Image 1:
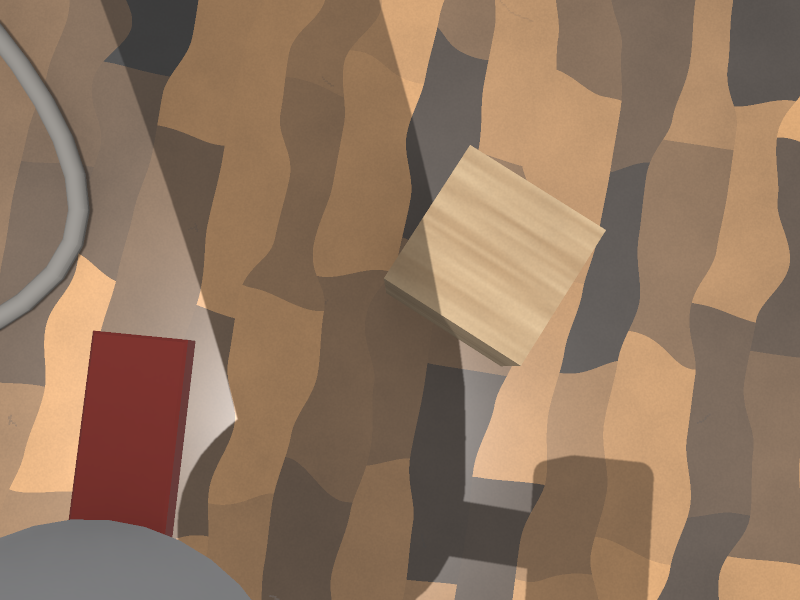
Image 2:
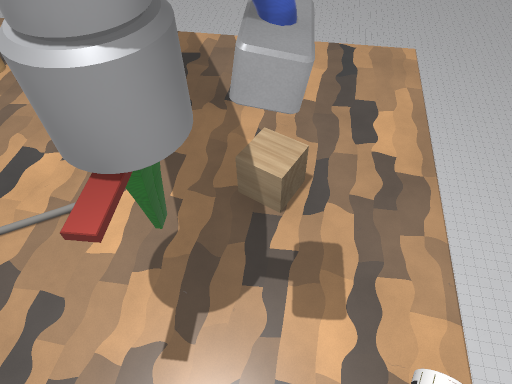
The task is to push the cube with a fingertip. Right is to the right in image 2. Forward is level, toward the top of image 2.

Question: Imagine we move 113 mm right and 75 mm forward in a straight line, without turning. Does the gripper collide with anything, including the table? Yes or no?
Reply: No
